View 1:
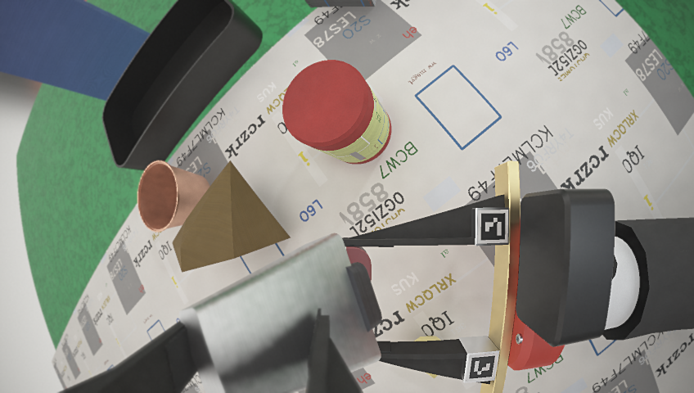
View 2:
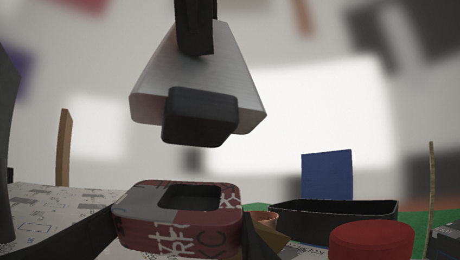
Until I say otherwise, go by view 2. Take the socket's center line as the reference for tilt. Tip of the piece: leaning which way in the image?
Left
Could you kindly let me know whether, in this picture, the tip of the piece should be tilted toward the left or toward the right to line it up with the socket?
The tip should be tilted toward the right.
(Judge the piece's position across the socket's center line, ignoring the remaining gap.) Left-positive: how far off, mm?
-3 mm
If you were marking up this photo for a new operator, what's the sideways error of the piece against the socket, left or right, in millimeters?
Right, 3 mm
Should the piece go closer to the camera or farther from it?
Farther
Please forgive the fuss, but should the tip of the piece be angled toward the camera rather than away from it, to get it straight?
No
